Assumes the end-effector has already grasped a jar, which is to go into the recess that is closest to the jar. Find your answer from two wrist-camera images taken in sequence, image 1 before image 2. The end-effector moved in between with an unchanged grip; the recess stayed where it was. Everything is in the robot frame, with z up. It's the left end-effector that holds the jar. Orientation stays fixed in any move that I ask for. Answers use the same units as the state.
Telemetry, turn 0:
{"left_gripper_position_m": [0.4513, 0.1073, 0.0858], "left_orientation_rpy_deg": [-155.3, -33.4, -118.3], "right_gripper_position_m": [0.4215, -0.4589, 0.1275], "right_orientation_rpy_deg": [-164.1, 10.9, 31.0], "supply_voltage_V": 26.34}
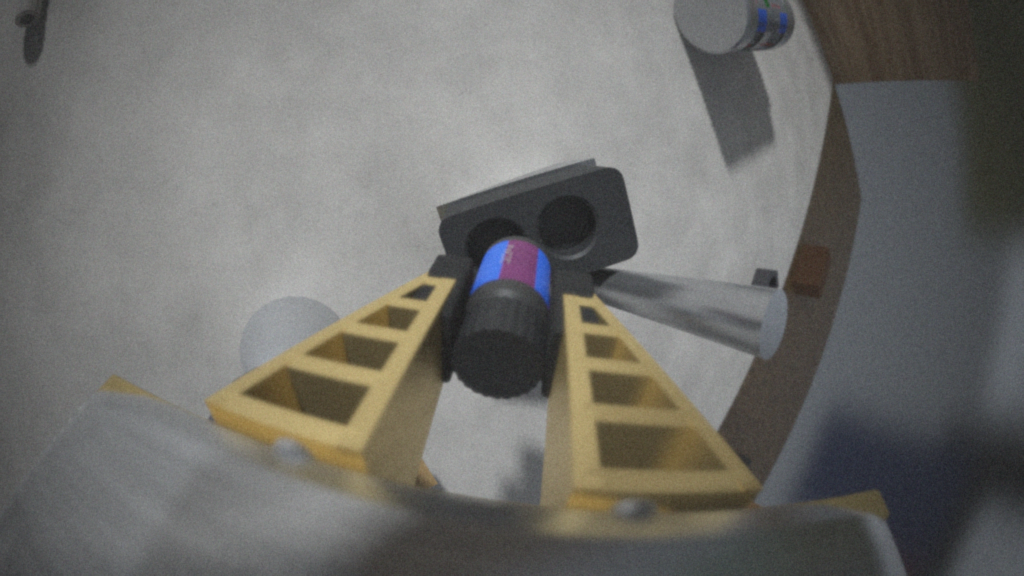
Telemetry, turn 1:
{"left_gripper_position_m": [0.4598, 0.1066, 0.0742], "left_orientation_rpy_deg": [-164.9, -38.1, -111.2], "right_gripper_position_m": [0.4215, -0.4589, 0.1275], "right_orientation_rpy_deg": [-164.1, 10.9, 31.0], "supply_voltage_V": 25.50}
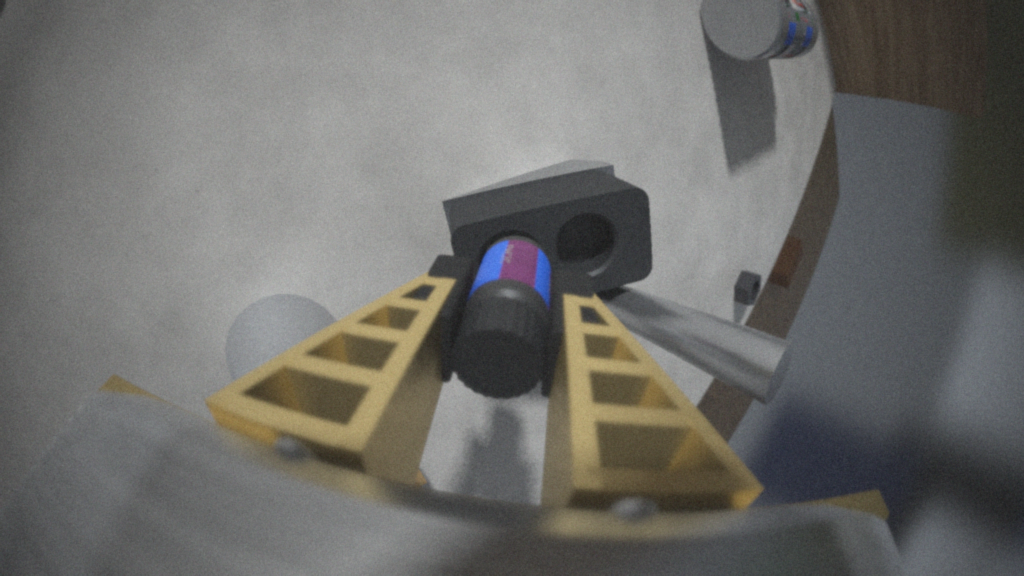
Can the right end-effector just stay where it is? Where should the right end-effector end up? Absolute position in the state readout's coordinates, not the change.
[0.4215, -0.4589, 0.1275]
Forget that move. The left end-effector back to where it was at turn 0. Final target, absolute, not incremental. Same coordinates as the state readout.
[0.4513, 0.1073, 0.0858]
